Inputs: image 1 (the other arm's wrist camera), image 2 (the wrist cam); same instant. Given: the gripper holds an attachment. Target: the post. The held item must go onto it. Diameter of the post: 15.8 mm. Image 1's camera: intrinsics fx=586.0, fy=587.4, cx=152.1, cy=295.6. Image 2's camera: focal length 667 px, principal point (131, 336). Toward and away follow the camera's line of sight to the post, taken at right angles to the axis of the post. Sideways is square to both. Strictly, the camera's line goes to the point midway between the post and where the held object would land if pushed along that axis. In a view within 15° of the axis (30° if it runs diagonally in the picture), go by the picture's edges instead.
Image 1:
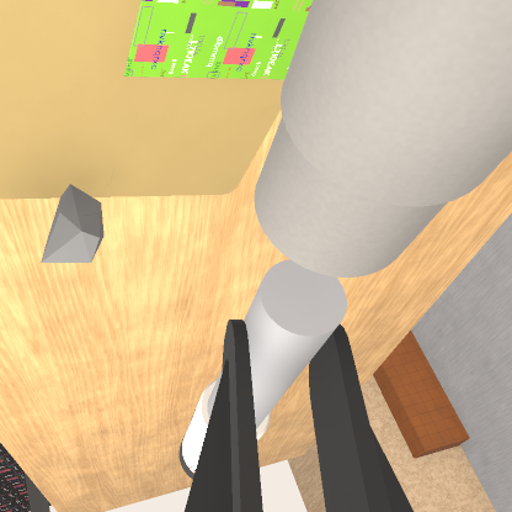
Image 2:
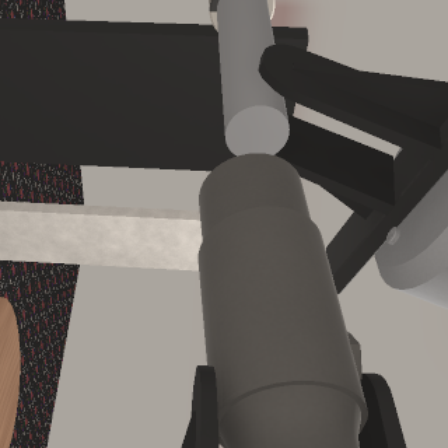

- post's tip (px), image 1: (303, 296)
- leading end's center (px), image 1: (331, 208)
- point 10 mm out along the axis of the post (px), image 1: (320, 267)
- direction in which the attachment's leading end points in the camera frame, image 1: [-0.07, 0.43, 0.90]
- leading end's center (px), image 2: (249, 195)
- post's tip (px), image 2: (257, 134)
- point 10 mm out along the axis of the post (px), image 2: (260, 158)
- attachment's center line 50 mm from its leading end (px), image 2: (280, 371)
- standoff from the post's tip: 23 mm
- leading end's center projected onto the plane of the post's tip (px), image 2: (244, 138)
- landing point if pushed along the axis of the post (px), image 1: (291, 283)
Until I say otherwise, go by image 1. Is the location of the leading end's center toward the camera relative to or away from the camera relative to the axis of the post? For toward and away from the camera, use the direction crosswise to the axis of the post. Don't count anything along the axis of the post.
away
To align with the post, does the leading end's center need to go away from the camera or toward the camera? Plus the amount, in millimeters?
toward, 1 mm
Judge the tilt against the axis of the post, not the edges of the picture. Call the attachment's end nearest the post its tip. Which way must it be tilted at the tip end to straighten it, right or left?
right
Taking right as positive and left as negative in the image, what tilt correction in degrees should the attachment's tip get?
2°
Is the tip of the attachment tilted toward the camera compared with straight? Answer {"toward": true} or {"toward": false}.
{"toward": false}
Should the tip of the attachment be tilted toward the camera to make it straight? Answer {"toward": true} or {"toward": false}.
{"toward": true}
